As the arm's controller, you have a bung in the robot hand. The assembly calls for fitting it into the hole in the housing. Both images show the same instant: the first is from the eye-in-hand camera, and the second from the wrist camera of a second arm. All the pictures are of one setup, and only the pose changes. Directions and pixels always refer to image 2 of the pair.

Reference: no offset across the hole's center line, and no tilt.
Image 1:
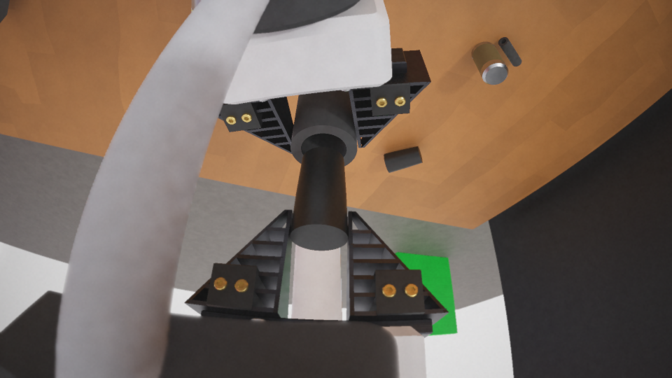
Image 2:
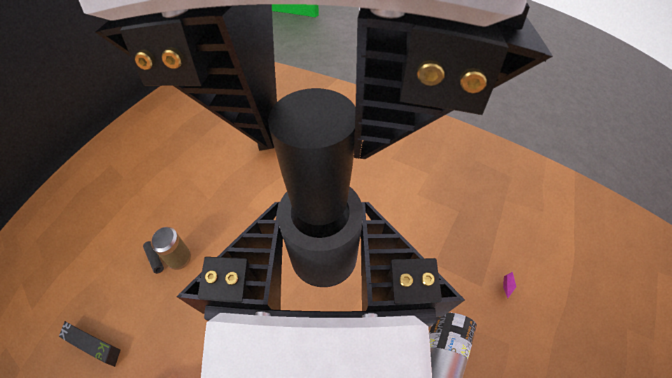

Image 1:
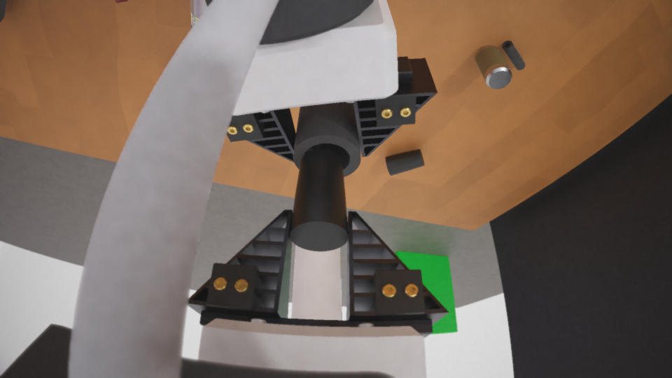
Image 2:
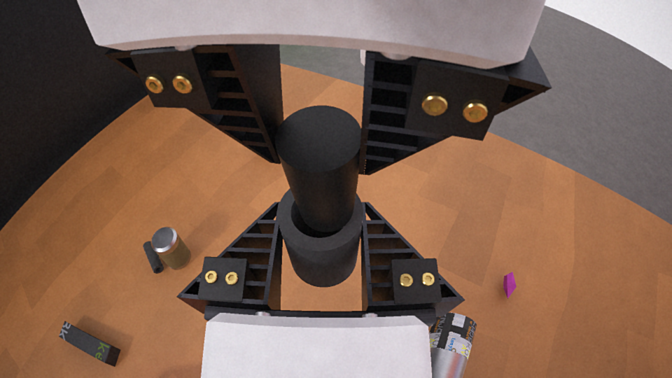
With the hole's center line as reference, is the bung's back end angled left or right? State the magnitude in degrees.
2.1 degrees left
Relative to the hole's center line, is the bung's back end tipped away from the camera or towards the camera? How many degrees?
3.6 degrees towards
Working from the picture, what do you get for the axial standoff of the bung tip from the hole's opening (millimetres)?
2.4

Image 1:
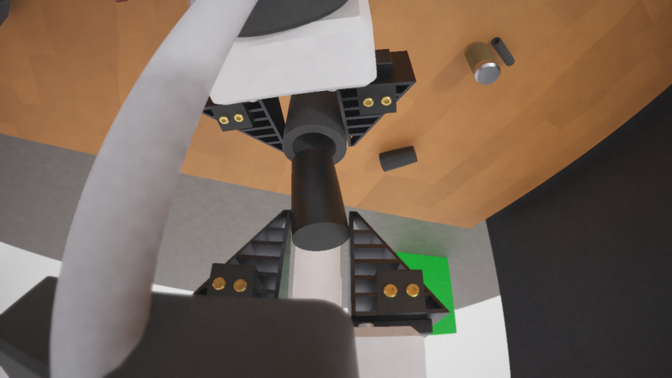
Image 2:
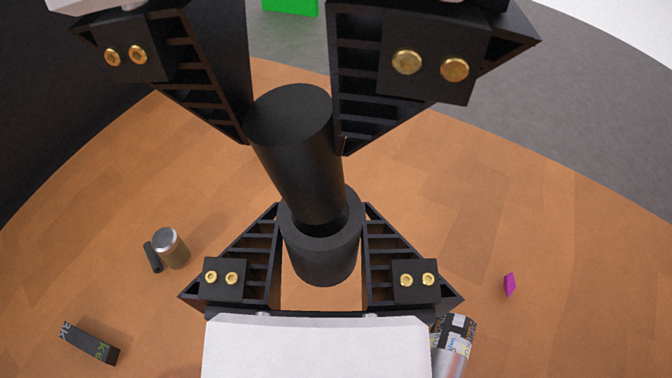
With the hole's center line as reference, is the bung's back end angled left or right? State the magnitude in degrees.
8.5 degrees left
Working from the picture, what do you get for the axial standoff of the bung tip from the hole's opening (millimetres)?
11.8

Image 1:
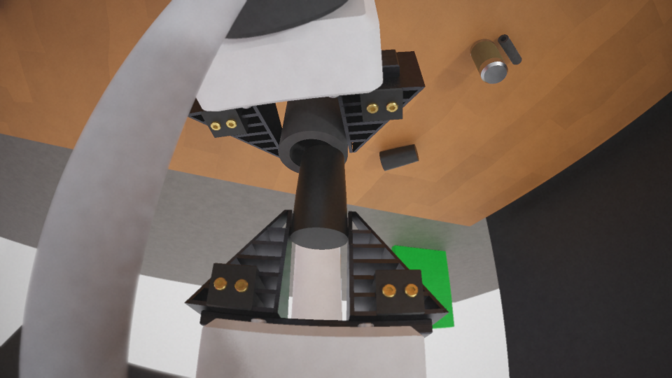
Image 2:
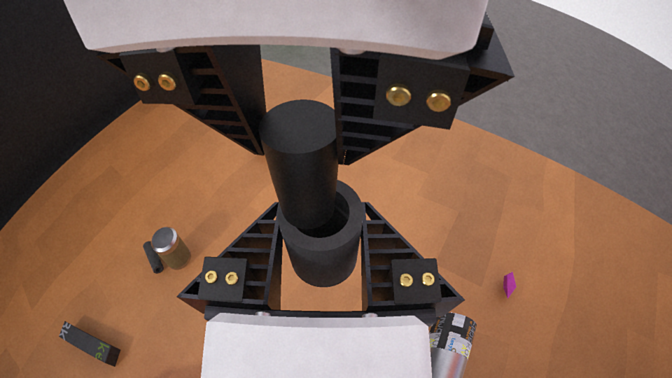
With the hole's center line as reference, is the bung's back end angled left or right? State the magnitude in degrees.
0.8 degrees right
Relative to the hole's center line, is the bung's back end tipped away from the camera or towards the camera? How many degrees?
2.9 degrees away
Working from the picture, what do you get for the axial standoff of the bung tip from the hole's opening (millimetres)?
1.1
